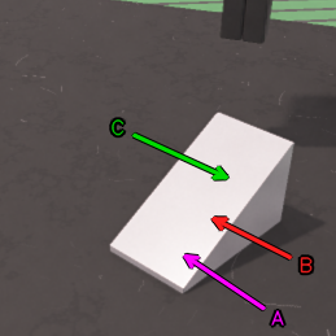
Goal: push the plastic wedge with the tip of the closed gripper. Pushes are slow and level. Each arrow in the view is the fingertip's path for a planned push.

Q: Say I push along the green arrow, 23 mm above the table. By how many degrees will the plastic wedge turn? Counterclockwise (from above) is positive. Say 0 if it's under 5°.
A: -26
